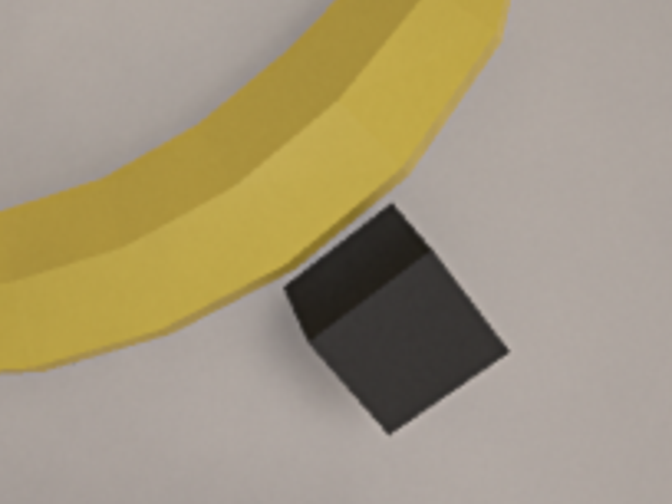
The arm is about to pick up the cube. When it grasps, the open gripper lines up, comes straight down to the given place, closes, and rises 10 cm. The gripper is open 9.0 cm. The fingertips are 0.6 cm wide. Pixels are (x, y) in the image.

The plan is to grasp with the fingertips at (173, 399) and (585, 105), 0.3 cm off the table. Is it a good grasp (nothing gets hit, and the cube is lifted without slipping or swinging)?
Yes.
